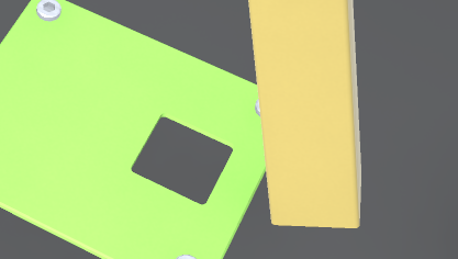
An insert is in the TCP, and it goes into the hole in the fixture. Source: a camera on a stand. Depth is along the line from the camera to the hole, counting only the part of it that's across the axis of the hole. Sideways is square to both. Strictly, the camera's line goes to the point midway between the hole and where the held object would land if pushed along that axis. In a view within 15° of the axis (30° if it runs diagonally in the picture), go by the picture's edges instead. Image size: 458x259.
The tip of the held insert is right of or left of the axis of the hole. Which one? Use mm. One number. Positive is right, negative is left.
+29.2

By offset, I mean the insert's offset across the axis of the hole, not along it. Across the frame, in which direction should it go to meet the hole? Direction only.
left

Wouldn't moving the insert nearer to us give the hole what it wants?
No

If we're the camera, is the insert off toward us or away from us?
toward us

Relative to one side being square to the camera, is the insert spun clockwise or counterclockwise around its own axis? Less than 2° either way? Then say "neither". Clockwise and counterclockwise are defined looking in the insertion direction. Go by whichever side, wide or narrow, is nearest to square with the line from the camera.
Clockwise

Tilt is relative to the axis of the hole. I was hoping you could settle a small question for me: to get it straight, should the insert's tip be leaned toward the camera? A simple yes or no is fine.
No

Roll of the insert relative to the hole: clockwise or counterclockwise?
Counterclockwise

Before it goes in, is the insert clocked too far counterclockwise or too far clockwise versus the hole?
counterclockwise
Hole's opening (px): [183, 157]
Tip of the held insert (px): [316, 196]
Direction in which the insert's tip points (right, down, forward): [0.19, 0.82, 0.53]
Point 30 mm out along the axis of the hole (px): [204, 79]
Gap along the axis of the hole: 7.1 mm
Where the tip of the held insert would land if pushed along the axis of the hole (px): [309, 213]
